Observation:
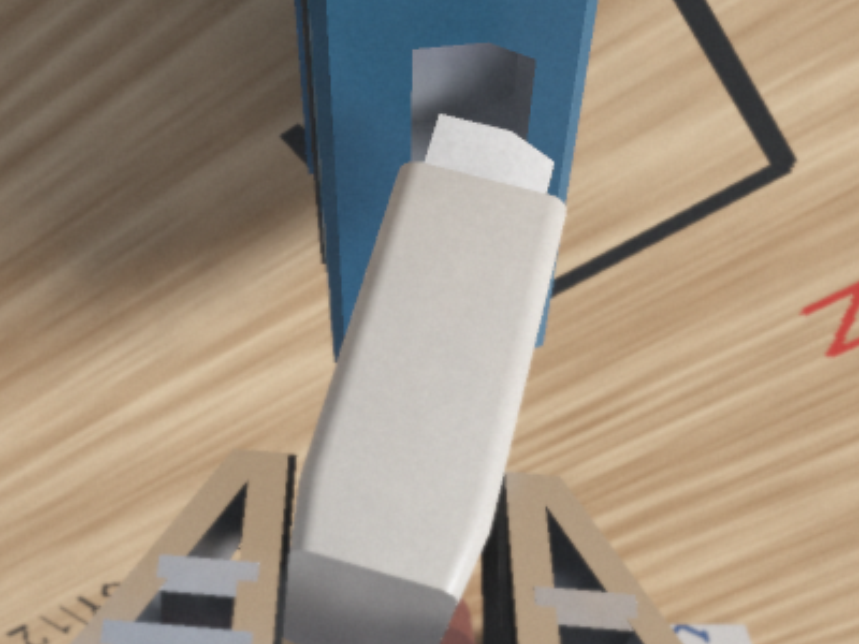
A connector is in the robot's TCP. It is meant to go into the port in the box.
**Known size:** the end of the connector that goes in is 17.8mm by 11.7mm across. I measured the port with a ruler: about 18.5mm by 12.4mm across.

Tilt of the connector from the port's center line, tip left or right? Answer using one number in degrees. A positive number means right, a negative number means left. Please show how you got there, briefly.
Tip at (483, 186)
30 mm back along its center line: (413, 437)
If it were straight, that would be at (530, 438)
The difference has a component of 115.3 px left
At about 11.36 px/mm, that's 115.3 / 11.36 = 10.1 mm
Its rear end leans asin(10.1 / 30) = 20° that way, so its tip points right
So: +20

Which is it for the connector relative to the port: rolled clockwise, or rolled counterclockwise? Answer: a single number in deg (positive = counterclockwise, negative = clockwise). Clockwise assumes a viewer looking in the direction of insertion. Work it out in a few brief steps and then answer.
Across its tip, its midline runs from (427, 172) to (541, 200)
Matched to the port, that would run from (426, 176) to (542, 196)
So it's rolled about 7° clockwise
So: -7
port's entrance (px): (470, 112)
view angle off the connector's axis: 50 degrees
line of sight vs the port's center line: 45 degrees
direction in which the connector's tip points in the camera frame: [0.29, -0.84, 0.47]
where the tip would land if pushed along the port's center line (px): (470, 114)
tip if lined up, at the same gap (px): (484, 184)
